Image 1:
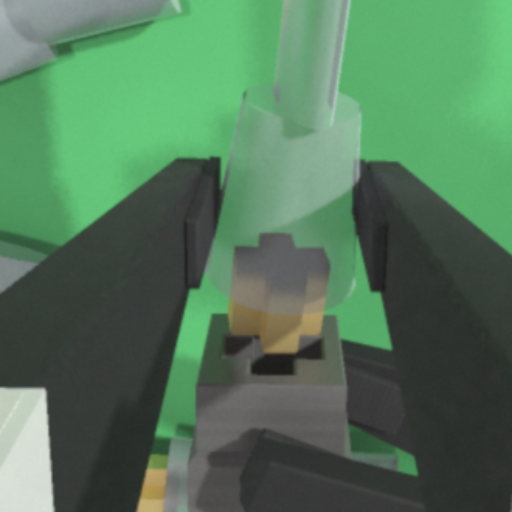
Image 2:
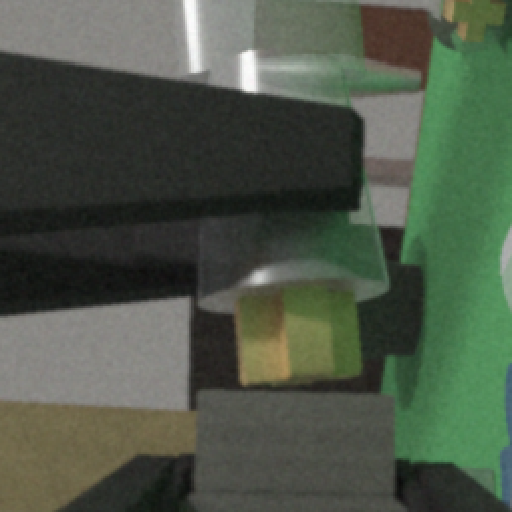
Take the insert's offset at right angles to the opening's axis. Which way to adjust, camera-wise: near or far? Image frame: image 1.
Near.
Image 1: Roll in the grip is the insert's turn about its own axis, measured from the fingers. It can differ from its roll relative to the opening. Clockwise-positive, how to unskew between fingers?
+10°
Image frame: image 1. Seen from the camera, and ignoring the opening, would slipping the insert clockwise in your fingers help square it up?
Yes
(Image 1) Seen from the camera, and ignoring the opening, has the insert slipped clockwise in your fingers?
No
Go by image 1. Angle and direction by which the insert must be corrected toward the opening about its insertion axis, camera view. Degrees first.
10° clockwise
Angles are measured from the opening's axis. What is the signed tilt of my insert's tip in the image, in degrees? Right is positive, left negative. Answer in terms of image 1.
-6°
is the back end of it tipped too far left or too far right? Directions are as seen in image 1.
right
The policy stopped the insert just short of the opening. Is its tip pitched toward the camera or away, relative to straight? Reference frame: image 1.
Its tip is pitched away from the camera.
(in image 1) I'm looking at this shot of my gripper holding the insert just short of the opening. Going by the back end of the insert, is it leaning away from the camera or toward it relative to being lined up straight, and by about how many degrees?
Toward the camera, 7°
